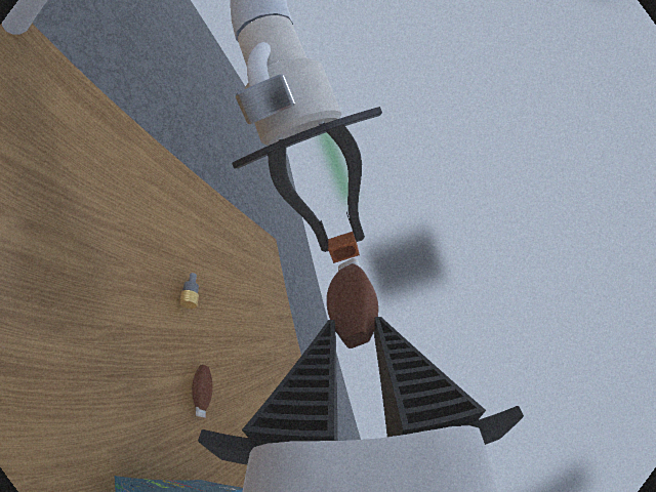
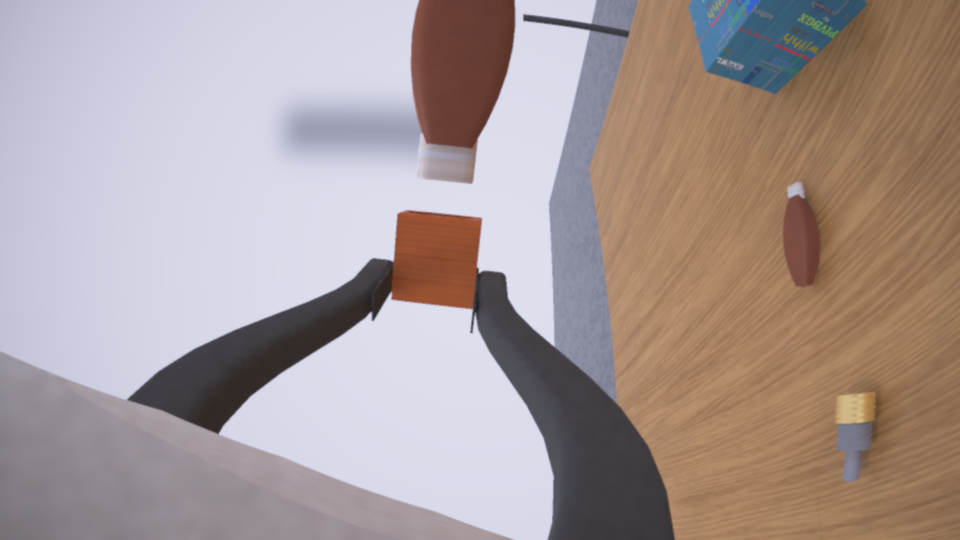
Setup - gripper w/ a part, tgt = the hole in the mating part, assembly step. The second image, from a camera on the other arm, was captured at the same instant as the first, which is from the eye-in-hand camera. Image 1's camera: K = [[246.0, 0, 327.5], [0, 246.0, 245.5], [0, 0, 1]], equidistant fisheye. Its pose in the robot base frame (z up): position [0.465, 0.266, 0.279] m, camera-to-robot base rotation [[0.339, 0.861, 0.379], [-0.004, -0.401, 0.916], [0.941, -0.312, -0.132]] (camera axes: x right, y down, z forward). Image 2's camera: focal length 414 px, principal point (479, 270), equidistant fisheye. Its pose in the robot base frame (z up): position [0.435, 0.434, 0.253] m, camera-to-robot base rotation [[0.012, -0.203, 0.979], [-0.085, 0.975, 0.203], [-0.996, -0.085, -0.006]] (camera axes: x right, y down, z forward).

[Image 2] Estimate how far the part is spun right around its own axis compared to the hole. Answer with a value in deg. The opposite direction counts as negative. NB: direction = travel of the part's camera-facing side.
10
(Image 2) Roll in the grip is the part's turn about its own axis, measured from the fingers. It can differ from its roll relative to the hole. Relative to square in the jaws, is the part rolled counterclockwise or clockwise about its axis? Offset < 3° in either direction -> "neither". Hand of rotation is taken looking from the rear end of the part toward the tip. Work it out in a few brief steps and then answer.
Across its tip, its midline runs from (417, 178) to (471, 184)
Square in the fingers, that would run from (420, 179) to (470, 183)
So it's rolled about 25° counterclockwise
Final answer: counterclockwise
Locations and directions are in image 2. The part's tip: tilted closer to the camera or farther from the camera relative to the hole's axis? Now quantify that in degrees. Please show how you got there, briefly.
Tip at (444, 181)
50 mm back along its center line: (464, 20)
If it were straight, that would be at (464, 19)
The difference has a component of 1.0 px farther from the camera
At about 1.22 px/mm, that's 1.0 / 1.22 = 0.8 mm
Its rear end leans asin(0.8 / 50) = 1° that way, so its tip points closer to the camera
Final answer: closer, 1°
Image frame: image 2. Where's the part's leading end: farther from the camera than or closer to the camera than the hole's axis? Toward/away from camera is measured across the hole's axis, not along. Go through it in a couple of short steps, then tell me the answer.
Image 2: tip at (444, 181), hole at (441, 214)
Image 1: tip at (348, 264), hole at (344, 252)
Let g be the gap along the axis, d the offset away from image 2's camera, and s the offset to the right in image 2
s ≈ -0.2 mm
In image 2 it looks 9.7 mm out along the axis: 1.0 g + 0.08 d = 9.7
In image 1 it looks 9.3 mm out along the axis: 0.44 g + 0.85 d + 0.29 s = 9.3
Solving: g = 9.2 mm, d = 6.2 mm
Final answer: farther
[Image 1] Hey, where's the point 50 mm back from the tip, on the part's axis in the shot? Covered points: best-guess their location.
(352, 305)
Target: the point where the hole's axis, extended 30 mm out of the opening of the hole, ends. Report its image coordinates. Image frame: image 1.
(345, 271)
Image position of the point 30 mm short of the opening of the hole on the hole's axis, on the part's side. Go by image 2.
(453, 107)
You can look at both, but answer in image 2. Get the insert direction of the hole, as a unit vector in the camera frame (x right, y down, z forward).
[-0.11, 0.97, 0.20]
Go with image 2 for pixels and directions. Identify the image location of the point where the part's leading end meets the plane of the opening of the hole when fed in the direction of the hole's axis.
(441, 213)
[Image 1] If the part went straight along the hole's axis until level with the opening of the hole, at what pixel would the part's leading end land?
(347, 259)
